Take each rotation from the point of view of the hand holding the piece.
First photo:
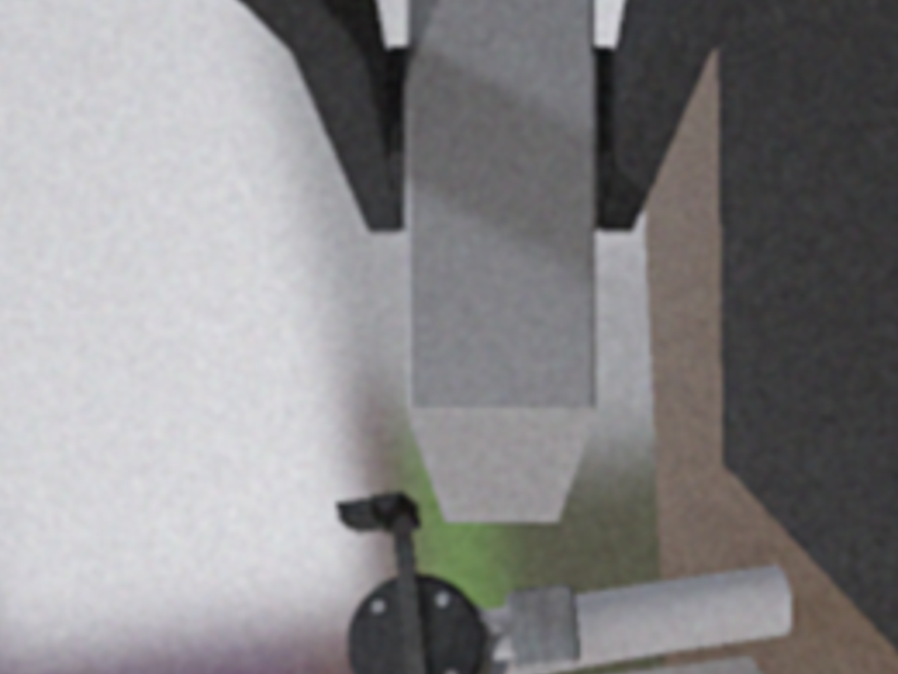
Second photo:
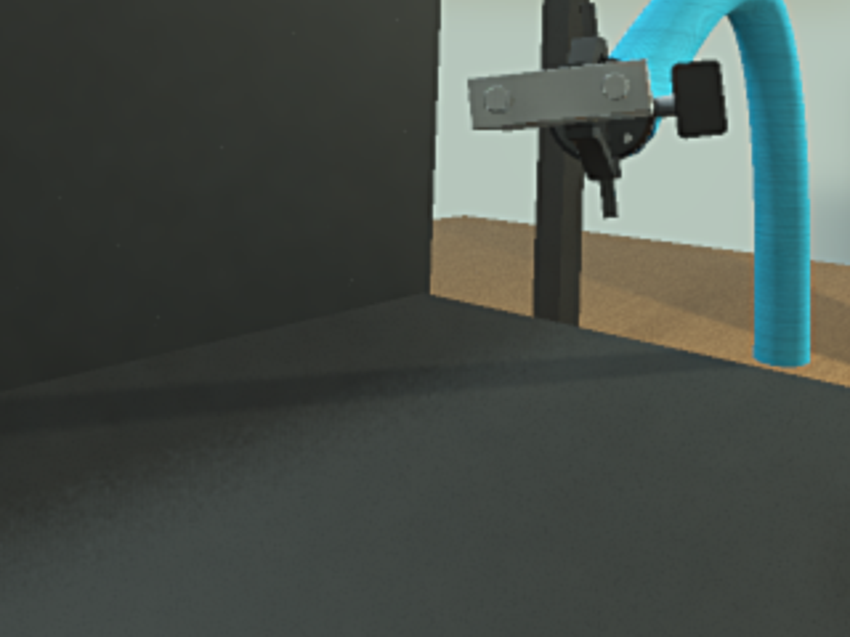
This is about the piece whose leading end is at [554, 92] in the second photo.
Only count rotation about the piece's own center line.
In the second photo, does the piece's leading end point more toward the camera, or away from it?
Toward
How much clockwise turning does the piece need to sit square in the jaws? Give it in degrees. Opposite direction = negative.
0
